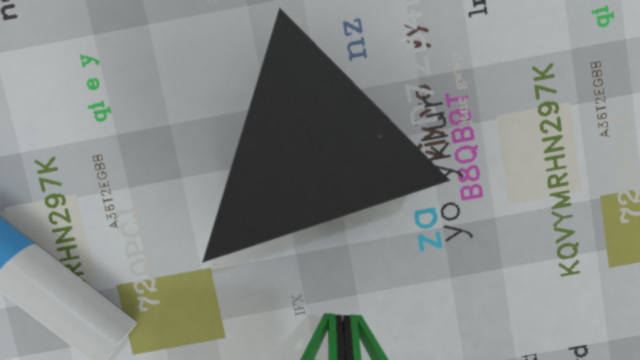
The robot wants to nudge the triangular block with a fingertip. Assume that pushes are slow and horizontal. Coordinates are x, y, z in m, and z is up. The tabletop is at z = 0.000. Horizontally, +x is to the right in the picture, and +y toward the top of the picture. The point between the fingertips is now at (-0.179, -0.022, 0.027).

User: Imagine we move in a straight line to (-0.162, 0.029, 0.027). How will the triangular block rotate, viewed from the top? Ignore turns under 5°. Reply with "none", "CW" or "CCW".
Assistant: CCW
